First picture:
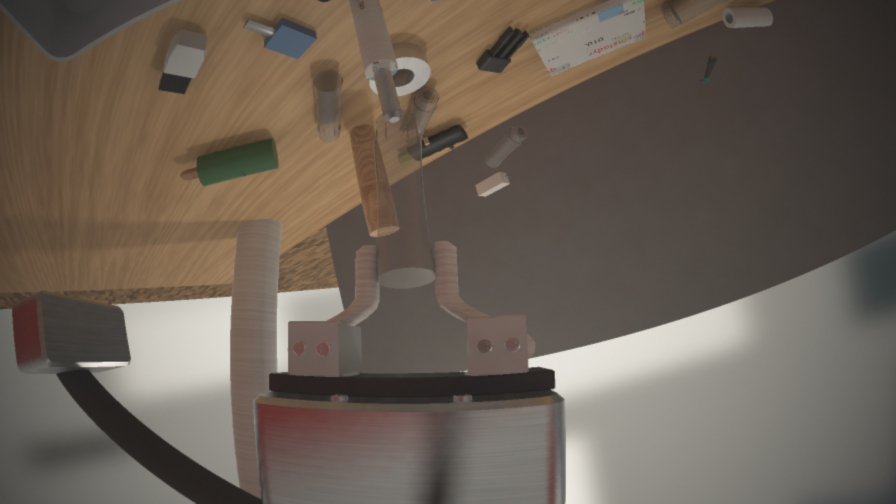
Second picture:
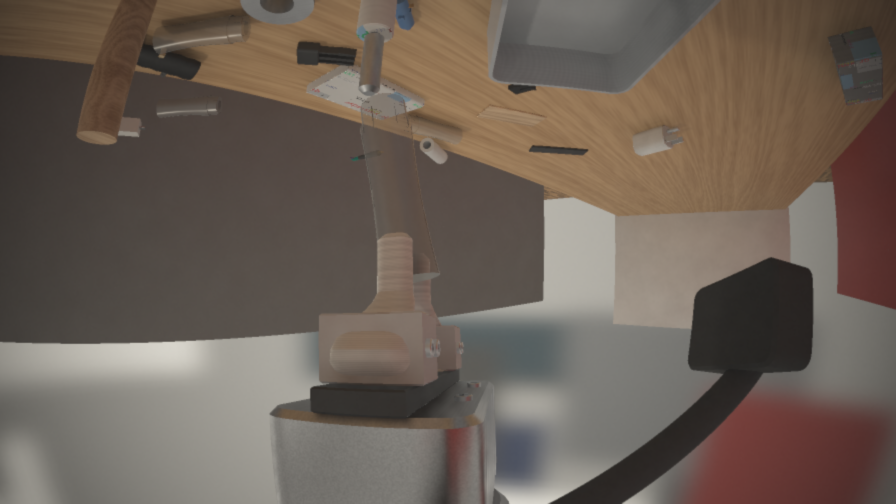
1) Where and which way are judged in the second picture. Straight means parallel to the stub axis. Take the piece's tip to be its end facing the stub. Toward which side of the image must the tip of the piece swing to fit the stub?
Right
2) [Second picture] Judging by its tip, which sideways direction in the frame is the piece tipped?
Left
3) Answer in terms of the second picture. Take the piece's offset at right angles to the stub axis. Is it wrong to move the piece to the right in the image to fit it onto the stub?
Yes
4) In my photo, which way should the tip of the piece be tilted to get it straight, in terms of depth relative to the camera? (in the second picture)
Toward the camera
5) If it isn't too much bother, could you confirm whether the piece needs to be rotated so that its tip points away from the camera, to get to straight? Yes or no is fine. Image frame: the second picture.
No
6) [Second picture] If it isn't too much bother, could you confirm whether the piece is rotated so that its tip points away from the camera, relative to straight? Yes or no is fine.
Yes
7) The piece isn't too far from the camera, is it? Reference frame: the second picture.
No, it isn't.
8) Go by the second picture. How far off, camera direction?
1.5 mm too close to the camera.
